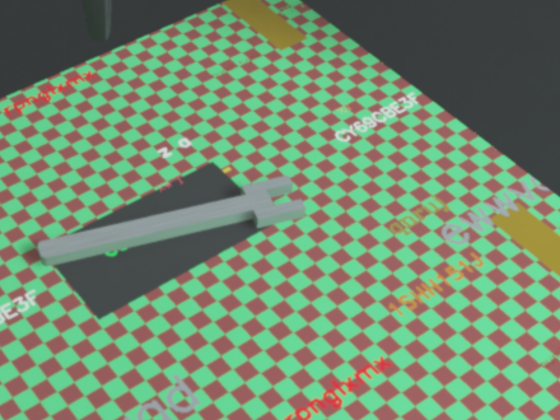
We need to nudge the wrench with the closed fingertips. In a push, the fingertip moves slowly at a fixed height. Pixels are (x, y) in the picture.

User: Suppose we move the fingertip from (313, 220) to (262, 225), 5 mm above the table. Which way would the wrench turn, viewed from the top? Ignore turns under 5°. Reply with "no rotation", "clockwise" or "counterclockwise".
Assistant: no rotation
